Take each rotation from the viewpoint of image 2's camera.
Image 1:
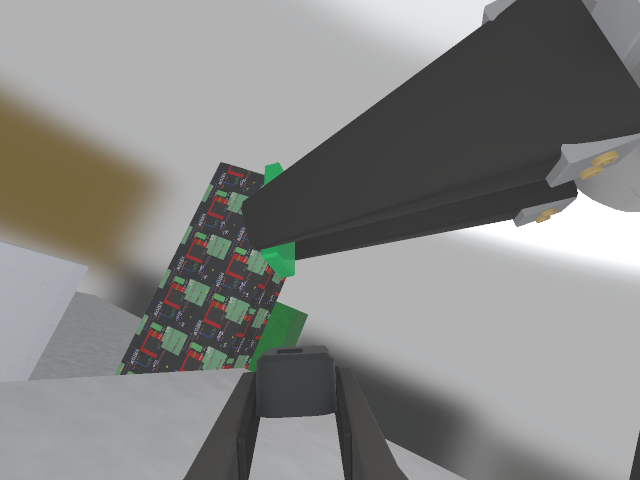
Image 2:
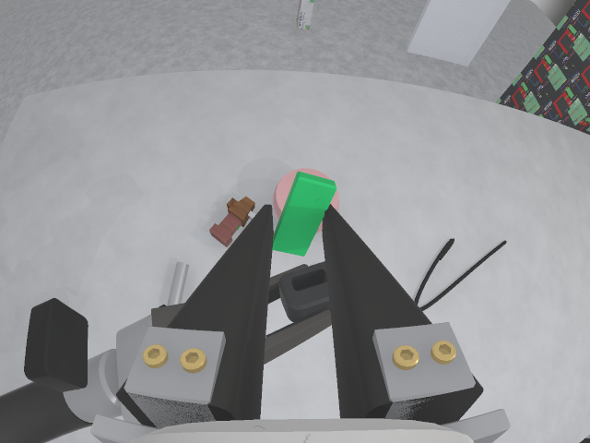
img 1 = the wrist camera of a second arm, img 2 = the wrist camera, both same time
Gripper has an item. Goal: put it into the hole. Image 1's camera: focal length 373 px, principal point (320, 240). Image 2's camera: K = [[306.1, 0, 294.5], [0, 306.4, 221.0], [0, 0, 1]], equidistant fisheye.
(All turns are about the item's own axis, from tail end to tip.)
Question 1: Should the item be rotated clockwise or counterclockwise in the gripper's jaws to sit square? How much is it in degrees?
2.6 degrees clockwise
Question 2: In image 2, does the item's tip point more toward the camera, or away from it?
away
